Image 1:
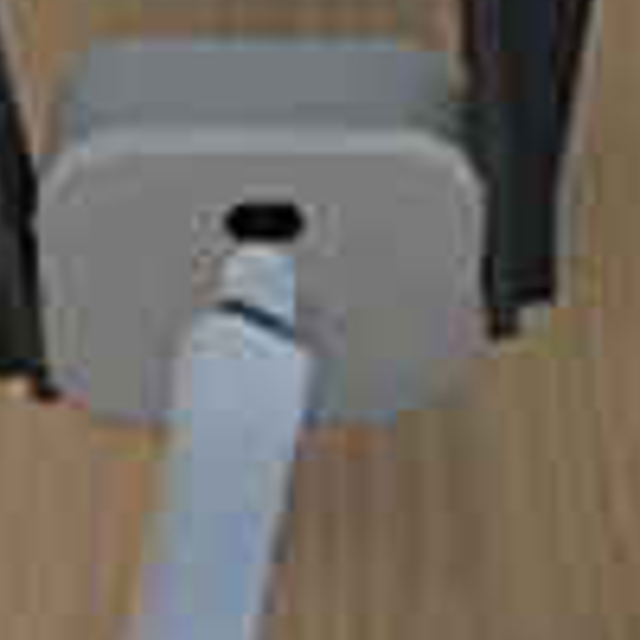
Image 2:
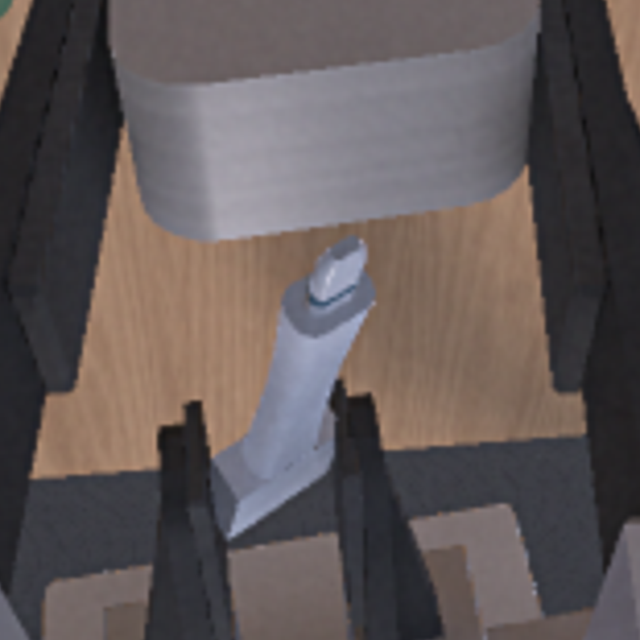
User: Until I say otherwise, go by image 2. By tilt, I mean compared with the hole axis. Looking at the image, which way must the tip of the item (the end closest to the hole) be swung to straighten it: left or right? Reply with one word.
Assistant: left

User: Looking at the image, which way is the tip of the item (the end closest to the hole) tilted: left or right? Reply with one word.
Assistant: right

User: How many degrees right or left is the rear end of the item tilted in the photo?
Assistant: 10° left.

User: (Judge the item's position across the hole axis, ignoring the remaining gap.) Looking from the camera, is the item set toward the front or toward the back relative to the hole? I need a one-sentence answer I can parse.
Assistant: It is set toward the front.

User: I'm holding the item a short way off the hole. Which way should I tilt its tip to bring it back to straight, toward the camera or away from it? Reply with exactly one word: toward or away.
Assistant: away

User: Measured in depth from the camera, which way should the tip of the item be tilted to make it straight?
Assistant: Away from the camera

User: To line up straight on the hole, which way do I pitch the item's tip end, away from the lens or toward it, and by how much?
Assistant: Away from the lens, 14°
